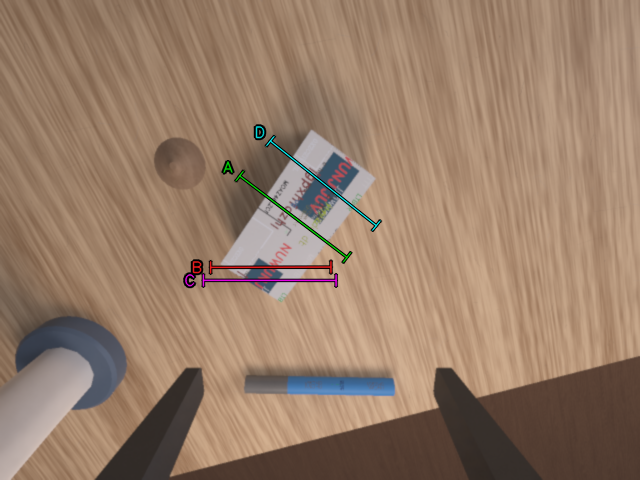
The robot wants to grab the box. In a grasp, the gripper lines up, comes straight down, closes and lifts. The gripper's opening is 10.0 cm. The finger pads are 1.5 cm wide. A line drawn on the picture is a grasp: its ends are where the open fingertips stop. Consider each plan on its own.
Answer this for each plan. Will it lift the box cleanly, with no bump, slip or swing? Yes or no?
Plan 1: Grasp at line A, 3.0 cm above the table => Yes
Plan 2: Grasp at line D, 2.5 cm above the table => Yes
